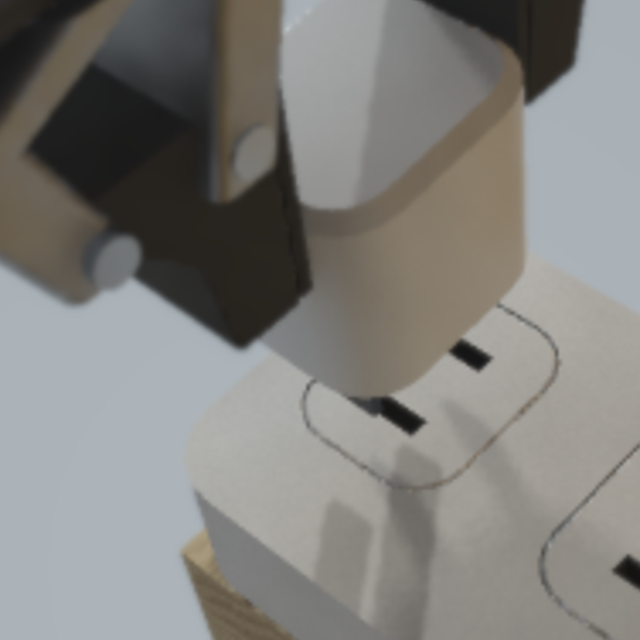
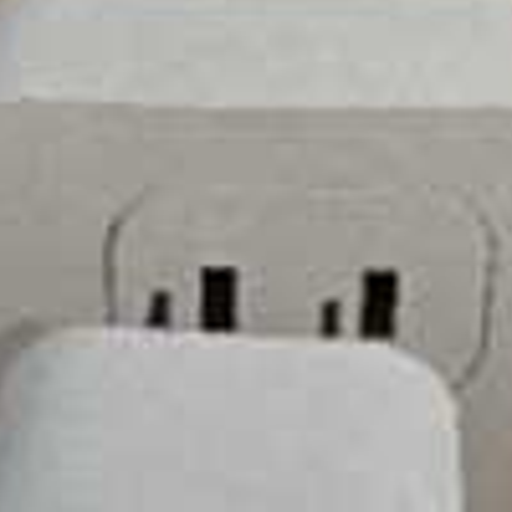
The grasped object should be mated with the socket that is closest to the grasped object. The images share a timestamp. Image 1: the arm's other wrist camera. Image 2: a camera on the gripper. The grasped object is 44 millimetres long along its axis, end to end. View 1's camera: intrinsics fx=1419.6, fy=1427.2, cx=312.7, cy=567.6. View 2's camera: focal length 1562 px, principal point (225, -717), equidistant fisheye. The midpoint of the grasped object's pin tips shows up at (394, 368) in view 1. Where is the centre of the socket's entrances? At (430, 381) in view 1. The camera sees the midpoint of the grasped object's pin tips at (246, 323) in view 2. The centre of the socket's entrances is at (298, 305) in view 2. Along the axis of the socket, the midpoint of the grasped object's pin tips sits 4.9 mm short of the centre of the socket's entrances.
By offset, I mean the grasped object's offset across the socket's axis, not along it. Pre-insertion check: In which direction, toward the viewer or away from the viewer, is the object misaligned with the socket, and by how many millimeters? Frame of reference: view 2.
Toward the viewer, 2 mm
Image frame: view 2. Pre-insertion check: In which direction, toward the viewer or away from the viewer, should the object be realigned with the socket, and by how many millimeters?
Away from the viewer, 2 mm
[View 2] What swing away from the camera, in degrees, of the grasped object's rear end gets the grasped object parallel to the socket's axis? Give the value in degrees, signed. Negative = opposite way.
-1
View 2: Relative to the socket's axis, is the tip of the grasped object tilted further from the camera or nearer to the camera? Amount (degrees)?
nearer, 1°
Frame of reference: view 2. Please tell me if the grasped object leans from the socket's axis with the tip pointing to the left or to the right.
right
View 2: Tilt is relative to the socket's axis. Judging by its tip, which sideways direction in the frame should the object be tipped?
Left
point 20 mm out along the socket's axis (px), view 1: (421, 270)
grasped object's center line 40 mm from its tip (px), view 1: (355, 122)
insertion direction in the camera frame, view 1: [0.12, 0.52, 0.85]
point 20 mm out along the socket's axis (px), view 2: (298, 470)
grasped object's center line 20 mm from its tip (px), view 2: (222, 498)
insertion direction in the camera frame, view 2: [0.04, -0.01, 1.00]
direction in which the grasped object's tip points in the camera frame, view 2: [0.09, -0.02, 1.00]
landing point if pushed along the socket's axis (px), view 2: (248, 286)
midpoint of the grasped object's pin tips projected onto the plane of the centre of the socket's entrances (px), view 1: (397, 394)
